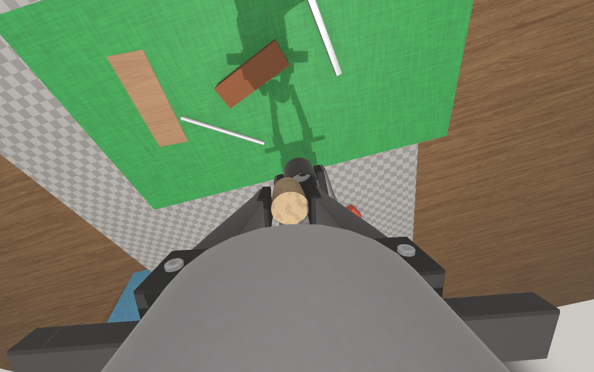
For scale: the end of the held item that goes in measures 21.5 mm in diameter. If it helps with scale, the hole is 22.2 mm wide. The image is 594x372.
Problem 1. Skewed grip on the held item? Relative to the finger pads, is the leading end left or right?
Left

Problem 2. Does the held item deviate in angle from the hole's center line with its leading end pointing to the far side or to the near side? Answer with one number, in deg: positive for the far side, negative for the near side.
-1

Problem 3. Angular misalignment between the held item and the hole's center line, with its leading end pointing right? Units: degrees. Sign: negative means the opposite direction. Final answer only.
-2
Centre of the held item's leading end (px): (287, 189)
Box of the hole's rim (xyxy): [287, 174, 318, 202]
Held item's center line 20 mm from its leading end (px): (289, 204)
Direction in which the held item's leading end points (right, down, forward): [-0.11, -0.44, 0.89]
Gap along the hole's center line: 1.1 mm
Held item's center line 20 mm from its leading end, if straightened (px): (288, 204)
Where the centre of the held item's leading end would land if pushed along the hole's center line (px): (287, 189)
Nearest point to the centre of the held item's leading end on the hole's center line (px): (302, 189)
